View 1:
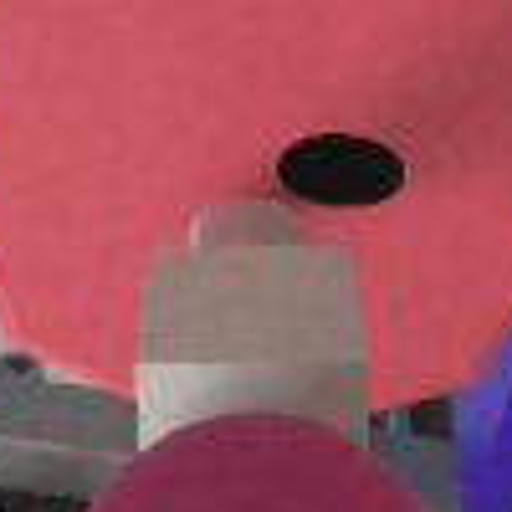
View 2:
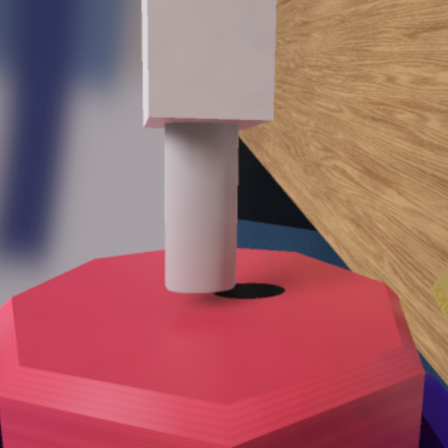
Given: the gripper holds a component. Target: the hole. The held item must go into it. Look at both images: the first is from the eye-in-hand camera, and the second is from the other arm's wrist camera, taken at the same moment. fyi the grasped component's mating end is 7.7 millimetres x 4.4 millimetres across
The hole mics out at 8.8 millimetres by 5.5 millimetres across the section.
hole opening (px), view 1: [341, 171]
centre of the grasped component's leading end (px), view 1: [249, 226]
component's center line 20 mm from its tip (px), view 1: [251, 353]
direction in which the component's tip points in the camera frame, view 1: [-0.01, -0.35, 0.94]
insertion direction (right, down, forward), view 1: [0.02, -0.39, 0.92]
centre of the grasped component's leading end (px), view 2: [201, 287]
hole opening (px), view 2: [248, 290]
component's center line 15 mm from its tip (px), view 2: [201, 146]
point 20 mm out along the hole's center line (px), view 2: [249, 118]
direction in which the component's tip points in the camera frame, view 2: [-0.01, 0.99, 0.13]
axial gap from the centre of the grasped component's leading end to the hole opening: 2 mm
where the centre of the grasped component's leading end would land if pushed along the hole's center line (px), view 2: [201, 304]
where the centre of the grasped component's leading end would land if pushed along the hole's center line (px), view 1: [249, 214]

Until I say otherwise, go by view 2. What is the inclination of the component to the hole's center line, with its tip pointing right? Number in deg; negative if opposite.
-1

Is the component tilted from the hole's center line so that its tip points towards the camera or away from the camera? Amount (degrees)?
3° towards

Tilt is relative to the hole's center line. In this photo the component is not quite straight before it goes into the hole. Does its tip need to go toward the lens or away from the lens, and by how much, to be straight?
Away from the lens, 3°

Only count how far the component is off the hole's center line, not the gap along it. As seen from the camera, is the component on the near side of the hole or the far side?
near

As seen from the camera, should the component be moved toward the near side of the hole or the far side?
far

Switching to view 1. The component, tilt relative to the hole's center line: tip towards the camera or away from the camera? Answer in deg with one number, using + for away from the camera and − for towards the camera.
2

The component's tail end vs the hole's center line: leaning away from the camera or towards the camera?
towards

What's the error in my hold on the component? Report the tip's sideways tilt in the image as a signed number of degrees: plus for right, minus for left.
-2°

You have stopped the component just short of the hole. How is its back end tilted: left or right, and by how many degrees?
Right, 2°
